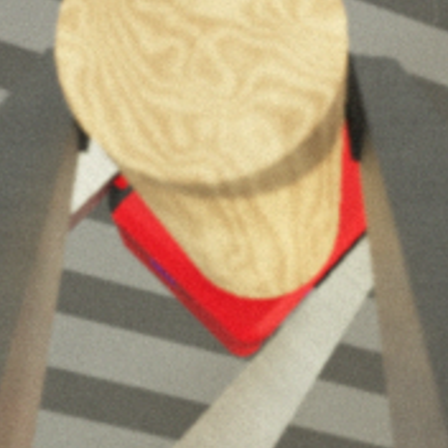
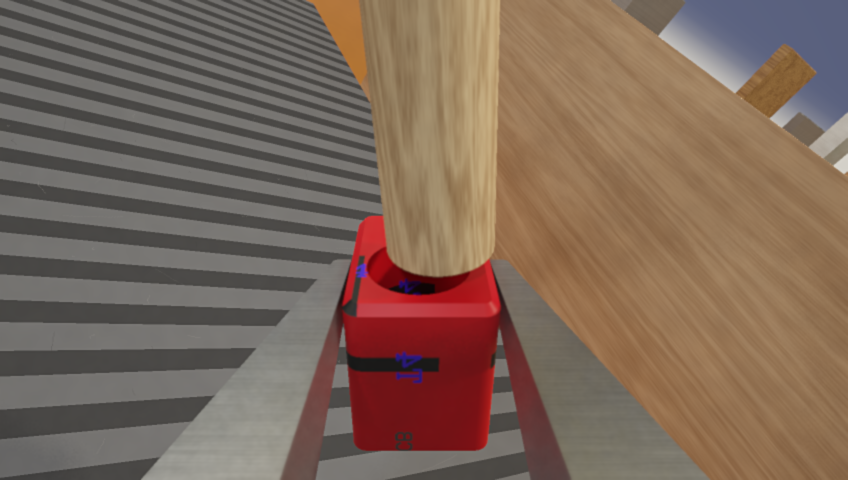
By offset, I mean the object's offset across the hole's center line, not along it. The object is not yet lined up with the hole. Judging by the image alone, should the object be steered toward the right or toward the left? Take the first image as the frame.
Toward the left
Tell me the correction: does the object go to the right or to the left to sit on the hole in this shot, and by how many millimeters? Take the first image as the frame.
To the left, 2 millimeters
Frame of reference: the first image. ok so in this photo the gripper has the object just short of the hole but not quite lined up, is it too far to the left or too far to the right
too far to the right
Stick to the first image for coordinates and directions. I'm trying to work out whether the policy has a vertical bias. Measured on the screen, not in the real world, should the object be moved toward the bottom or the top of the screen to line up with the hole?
Top
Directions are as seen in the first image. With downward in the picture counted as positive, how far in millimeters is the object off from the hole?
+6 mm
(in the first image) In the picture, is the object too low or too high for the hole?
It's too low in the picture.
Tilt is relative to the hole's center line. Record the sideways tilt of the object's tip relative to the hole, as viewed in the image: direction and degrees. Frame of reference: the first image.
Right, 5°
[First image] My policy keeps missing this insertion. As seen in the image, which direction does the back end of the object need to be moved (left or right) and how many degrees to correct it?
Right, 5 degrees
